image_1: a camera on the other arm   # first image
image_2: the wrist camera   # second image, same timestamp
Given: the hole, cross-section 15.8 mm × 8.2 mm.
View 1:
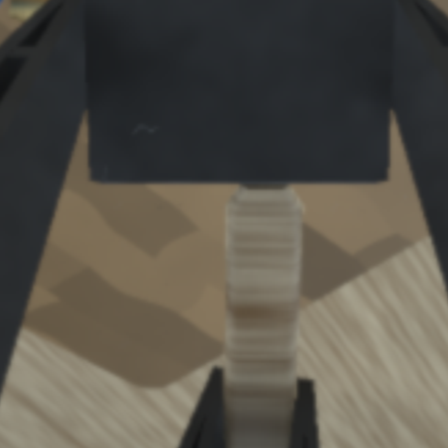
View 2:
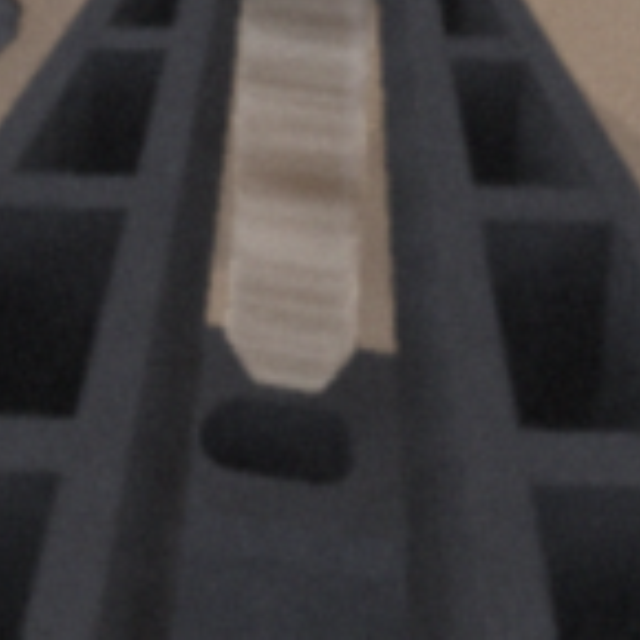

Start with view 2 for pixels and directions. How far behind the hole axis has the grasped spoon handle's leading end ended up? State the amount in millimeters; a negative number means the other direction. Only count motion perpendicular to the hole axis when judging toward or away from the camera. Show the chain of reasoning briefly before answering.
View 2: leading end at [288, 375], hole at [279, 439]
View 1: leading end at [264, 183], hole at [268, 151]
Let g be the gap along the axis, d the offset away from view 2's camera, and s the offset to the right in view 2
s ≈ 0.7 mm
In view 2 it looks 5.1 mm out along the axis: 0.69 g + 0.72 d = 5.1
In view 1 it looks 4.6 mm out along the axis: 0.85 g - 0.52 d - 0.07 s = 4.6
Solving: g = 6.2 mm, d = 1.2 mm
So: 1.2

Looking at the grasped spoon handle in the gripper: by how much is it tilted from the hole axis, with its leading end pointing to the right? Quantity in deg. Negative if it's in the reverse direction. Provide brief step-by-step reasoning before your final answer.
Leading end at [288, 375]
30 mm back along its center line: [303, 85]
If it were straight, that would be at [296, 96]
The difference has a component of 7.3 px to the right
At about 10.91 px/mm, that's 7.3 / 10.91 = 0.7 mm
Its back end leans asin(0.7 / 30) = 1° that way, so its leading end points to the left
So: -1

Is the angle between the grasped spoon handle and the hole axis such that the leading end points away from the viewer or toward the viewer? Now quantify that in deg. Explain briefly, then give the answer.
Leading end at [288, 375]
30 mm back along its center line: [303, 85]
If it were straight, that would be at [296, 96]
The difference has a component of 12.3 px away from the viewer
At about 6.6 px/mm, that's 12.3 / 6.6 = 1.9 mm
Its back end leans asin(1.9 / 30) = 4° that way, so its leading end points toward the viewer
So: 4 degrees toward
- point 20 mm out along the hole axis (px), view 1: [267, 268]
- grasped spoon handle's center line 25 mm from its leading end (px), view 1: [262, 317]
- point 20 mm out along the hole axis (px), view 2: [284, 259]
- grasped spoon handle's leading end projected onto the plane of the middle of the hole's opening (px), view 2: [286, 429]
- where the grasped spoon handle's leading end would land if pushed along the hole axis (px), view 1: [265, 147]

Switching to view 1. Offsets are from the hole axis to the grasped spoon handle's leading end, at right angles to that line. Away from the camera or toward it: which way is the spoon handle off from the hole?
away
